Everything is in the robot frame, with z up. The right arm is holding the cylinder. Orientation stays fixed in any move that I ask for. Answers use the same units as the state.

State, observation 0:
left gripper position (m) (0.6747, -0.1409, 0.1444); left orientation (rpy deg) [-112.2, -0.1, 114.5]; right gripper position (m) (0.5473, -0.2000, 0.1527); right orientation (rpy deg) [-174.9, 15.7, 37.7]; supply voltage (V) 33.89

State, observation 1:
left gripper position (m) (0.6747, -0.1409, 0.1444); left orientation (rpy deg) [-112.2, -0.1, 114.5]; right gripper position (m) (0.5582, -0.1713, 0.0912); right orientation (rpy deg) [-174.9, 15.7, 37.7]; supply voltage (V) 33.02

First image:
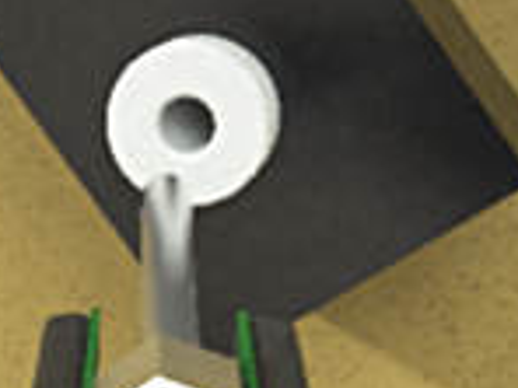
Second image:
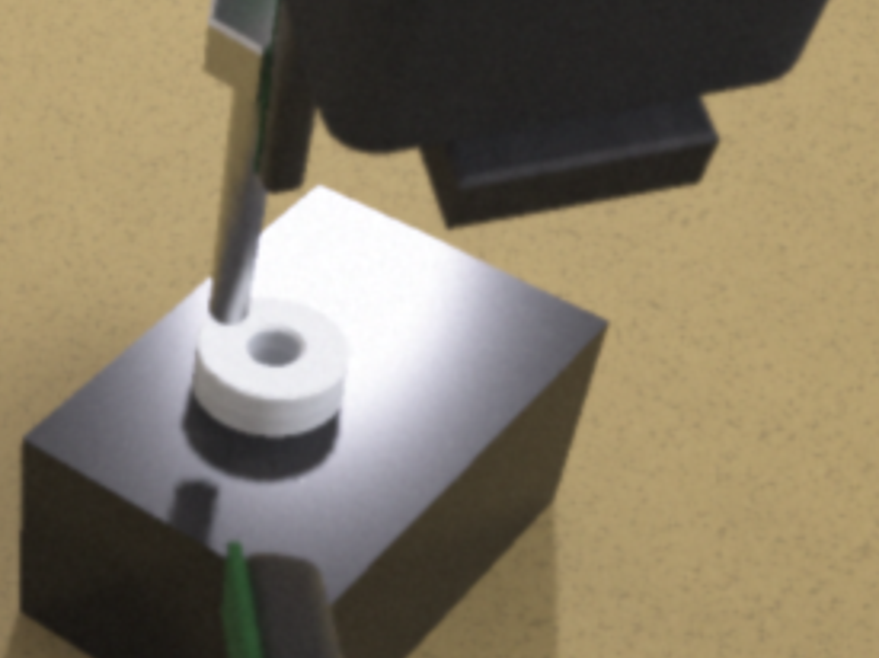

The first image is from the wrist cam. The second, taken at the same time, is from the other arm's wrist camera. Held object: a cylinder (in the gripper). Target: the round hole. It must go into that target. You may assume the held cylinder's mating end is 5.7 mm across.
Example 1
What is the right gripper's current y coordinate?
-0.1713 m
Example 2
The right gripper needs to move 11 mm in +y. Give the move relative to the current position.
(0.0000, 0.0110, 0.0000)
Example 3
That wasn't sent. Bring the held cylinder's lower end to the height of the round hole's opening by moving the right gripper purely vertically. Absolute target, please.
(0.5582, -0.1713, 0.0835)
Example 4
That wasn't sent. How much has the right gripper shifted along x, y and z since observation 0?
(0.0109, 0.0287, -0.0615)
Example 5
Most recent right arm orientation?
[-174.9, 15.7, 37.7]
